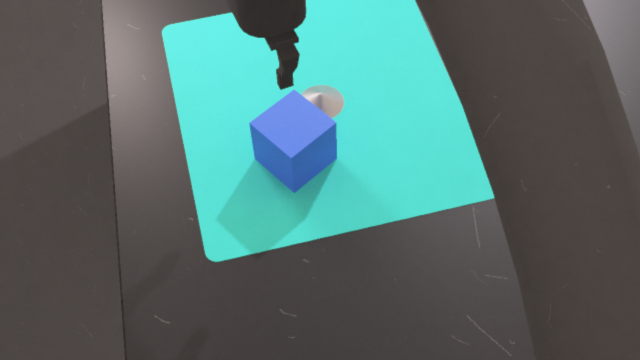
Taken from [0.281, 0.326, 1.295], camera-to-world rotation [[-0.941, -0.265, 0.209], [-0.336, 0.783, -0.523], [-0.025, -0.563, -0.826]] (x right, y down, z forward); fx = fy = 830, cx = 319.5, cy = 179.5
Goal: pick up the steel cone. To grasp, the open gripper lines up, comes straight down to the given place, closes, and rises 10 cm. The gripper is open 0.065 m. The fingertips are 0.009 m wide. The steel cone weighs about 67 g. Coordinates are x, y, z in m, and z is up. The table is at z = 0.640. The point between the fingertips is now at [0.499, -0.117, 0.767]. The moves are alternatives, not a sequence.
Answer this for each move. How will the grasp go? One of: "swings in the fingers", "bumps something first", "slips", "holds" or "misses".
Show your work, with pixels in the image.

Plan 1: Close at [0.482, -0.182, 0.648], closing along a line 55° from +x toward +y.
Open fingertips: [291, 109] and [343, 79]
Their height above the table: 0.008 m
Way in: clear.
The fingers overlap it by 0.006 m from their tips.
They meet a corner or a slope.
That's too steep for friction to hold.
Answer: slips

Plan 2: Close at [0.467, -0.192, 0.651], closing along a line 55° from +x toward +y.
Open fingertips: [308, 103] and [360, 74]
Their height above the table: 0.011 m
Way in: clear.
The fingers overlap it by 0.003 m from their tips.
They meet a corner or a slope.
That's too steep for friction to hold.
Answer: slips
